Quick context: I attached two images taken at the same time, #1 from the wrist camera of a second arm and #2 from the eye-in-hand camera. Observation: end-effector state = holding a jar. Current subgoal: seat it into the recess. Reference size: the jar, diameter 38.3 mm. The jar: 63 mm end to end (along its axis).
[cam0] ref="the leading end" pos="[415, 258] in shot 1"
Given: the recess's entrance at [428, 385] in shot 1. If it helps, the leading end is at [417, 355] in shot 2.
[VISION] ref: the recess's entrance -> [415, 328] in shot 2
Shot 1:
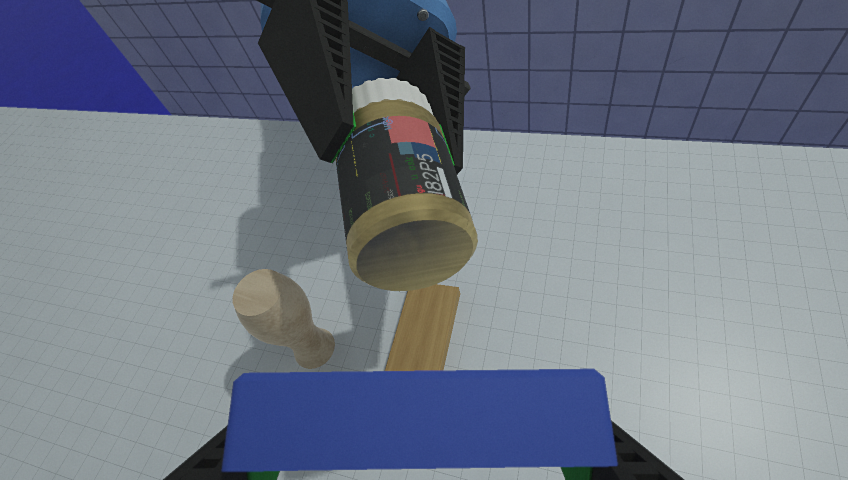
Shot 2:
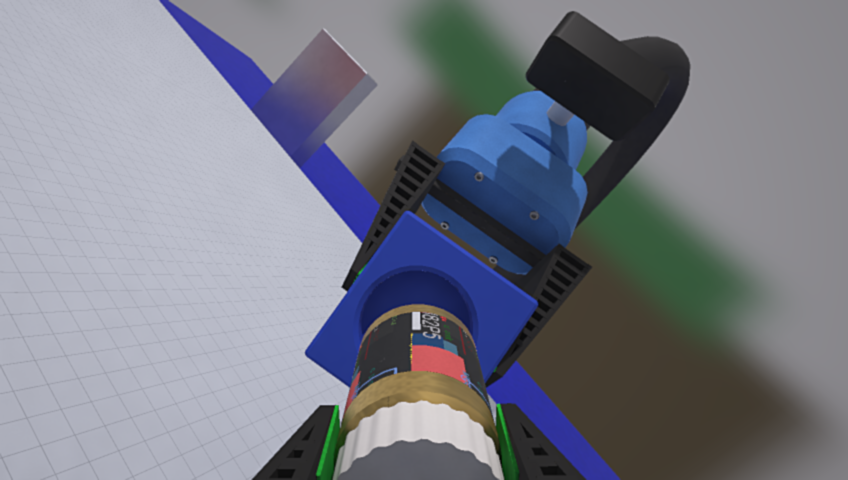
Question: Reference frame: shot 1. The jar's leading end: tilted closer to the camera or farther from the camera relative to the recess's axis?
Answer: closer
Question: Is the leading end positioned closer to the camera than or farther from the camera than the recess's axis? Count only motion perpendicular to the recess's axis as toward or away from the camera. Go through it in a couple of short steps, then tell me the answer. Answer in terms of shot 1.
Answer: Leading end at [415, 258], recess at [428, 385]
Gap along the axis ≈ 35.3 mm
Pushed straight in, it lands at [416, 386]
Its miss has a component of 1.1 px farther from the camera
Scale that way ≈ 0.28 px/mm
Offset = 1.1 / 0.28 = 3.9 mm
So: farther
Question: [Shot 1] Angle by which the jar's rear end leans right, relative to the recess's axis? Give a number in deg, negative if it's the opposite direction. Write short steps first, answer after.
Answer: Leading end at [415, 258]
50 mm back along its center line: [388, 145]
If it were straight, that would be at [414, 114]
The difference has a component of 27.5 px left
At about 2.94 px/mm, that's 27.5 / 2.94 = 9.4 mm
Its rear end leans asin(9.4 / 50) = 11° that way, so its leading end points right
So: -11
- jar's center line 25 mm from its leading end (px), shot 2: [417, 401]
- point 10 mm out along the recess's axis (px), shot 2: [416, 331]
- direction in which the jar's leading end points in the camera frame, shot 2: [-0.01, -0.26, 0.96]
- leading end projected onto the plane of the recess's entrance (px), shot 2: [416, 340]
